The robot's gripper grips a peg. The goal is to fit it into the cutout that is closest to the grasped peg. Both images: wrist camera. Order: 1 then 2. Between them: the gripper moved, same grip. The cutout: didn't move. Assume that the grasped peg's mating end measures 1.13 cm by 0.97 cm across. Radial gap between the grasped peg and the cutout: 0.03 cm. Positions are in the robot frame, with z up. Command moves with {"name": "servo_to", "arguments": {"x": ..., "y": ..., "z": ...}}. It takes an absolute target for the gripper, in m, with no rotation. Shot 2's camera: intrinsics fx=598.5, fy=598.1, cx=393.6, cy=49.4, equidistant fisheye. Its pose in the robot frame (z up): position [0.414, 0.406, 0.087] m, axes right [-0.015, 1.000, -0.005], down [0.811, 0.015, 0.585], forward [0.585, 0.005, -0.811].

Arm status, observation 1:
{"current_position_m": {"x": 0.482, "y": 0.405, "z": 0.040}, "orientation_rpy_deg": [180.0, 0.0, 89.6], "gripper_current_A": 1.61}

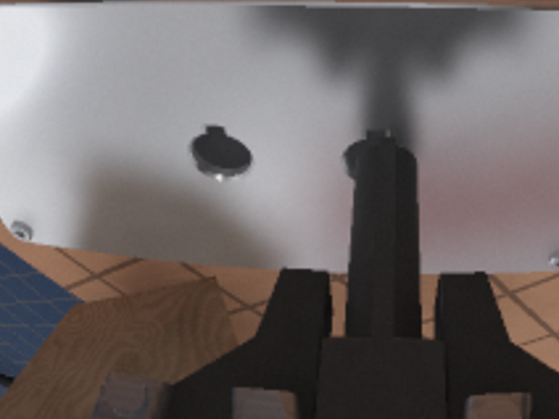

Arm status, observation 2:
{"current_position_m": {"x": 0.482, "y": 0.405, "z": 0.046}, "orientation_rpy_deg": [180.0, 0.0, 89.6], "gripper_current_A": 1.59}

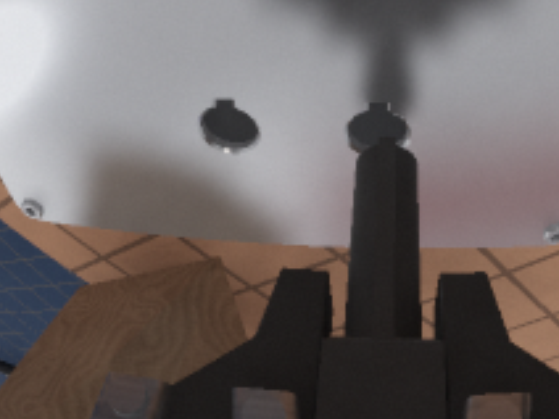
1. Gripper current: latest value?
1.59 A
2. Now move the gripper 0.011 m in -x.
{"name": "servo_to", "arguments": {"x": 0.471, "y": 0.405, "z": 0.046}}
